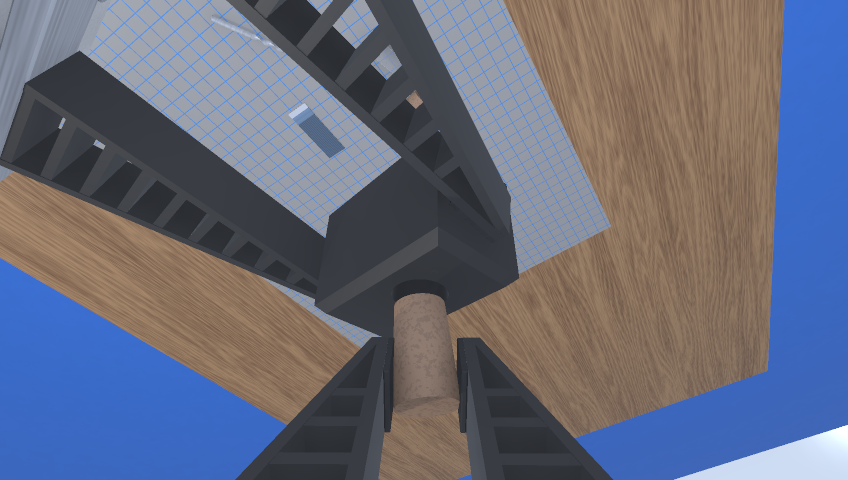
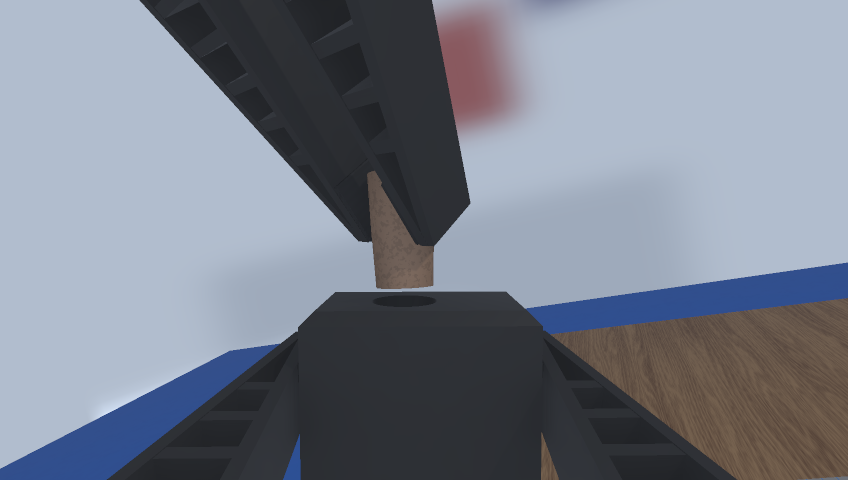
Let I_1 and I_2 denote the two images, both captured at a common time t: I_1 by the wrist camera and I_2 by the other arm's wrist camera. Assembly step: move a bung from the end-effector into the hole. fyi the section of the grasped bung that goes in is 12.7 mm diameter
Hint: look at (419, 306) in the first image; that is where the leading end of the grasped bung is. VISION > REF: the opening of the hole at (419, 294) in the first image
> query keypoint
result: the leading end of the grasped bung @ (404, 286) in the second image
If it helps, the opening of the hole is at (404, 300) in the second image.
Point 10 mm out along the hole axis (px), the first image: (419, 334)
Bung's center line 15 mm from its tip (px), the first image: (424, 369)
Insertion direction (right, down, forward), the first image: [0.00, -0.79, 0.61]
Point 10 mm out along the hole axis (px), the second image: (404, 251)
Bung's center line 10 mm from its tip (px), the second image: (402, 237)
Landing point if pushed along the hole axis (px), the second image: (404, 300)
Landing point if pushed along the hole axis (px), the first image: (419, 294)
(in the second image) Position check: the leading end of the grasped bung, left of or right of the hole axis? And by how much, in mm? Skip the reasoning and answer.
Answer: 0.1 mm right
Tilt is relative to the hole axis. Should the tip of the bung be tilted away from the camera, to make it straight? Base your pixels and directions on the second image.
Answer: Yes
